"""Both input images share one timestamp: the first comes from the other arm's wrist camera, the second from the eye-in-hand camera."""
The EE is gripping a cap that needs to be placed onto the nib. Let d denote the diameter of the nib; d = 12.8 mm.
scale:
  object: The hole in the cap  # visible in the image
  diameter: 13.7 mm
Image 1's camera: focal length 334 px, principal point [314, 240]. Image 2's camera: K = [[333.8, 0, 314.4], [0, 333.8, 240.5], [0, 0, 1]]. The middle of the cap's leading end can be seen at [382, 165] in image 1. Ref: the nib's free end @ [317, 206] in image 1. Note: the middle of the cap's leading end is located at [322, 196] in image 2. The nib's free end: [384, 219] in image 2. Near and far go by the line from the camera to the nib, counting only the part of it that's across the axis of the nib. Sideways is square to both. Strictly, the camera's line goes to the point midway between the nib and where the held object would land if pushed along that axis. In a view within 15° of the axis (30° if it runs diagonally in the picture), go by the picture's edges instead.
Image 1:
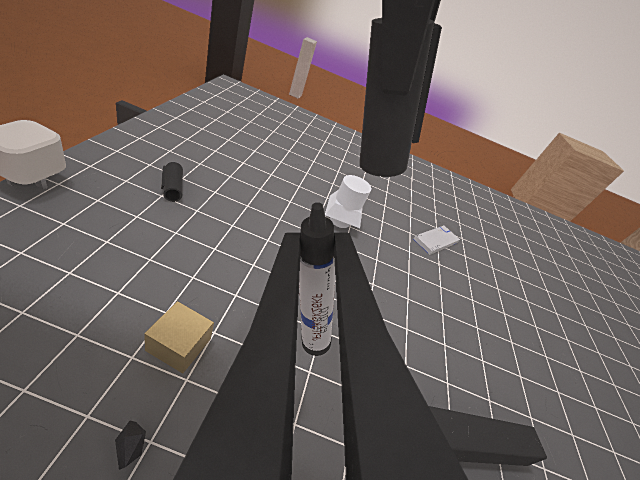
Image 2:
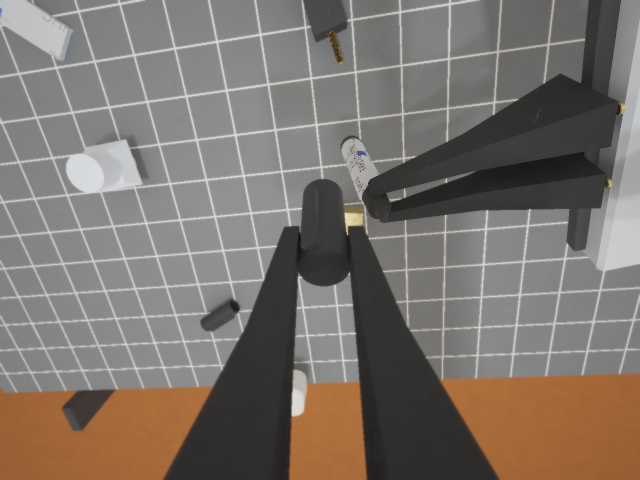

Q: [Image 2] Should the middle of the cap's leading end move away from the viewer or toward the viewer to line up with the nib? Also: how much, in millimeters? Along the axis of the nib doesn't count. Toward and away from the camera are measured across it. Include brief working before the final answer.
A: Image 2: leading end at [322, 196], nib at [384, 219]
Image 1: leading end at [382, 165], nib at [317, 206]
Let g be the gap along the axis, d the offset away from image 2's camera, and s the offset to the right in image 2
s ≈ -22.9 mm
In image 2 it looks -20.4 mm out along the axis: 0.6 g + 0.79 d + 0.09 s = -20.4
In image 1 it looks 15.1 mm out along the axis: 0.77 g + 0.01 d - 0.64 s = 15.1
Solving: g = 0.9 mm, d = -23.9 mm
Answer: 23.9 mm away
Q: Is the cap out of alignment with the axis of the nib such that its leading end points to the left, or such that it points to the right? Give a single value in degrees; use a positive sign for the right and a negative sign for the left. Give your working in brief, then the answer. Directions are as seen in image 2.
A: Leading end at [322, 196]
30 mm back along its center line: [323, 239]
If it were straight, that would be at [331, 236]
The difference has a component of 8.2 px to the left
At about 2.7 px/mm, that's 8.2 / 2.7 = 3.0 mm
Its rear end leans asin(3.0 / 30) = 6° that way, so its leading end points to the right
Answer: 6
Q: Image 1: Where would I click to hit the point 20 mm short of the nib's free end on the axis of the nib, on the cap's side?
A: [317, 151]
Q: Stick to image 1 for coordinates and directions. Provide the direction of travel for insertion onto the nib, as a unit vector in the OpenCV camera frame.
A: [0.00, 0.70, 0.72]
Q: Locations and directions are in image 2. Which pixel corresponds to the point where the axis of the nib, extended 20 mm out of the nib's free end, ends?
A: [396, 245]
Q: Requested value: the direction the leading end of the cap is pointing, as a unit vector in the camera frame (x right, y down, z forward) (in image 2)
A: [0.01, -0.63, 0.77]
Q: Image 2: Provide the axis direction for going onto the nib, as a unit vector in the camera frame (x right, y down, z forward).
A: [-0.08, -0.60, 0.80]
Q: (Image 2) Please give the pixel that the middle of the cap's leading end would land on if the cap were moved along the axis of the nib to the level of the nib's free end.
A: [322, 195]
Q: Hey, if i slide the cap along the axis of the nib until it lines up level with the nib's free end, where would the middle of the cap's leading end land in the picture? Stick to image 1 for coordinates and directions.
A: [382, 168]
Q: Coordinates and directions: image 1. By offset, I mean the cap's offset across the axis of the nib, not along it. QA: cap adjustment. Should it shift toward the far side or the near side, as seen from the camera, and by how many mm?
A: Near side, 25.3 mm
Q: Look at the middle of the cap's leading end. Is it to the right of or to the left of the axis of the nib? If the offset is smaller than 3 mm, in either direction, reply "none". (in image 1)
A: right
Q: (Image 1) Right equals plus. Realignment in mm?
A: -21.2 mm
